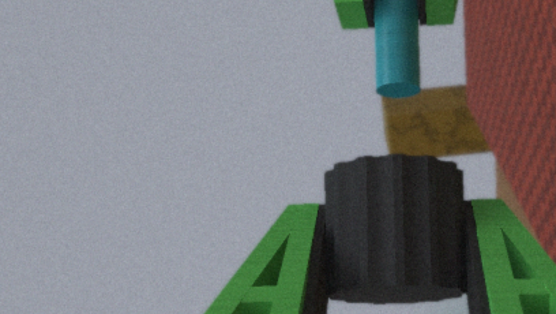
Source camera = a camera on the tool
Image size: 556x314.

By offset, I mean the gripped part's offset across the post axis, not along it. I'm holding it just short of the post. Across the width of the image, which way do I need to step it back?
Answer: To the right.
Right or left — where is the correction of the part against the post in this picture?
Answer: Right
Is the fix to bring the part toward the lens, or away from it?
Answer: Away from the lens, 12 mm.
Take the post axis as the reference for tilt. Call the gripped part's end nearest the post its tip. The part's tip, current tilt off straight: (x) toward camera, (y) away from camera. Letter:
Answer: y
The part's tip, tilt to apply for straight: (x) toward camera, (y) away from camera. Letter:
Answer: x
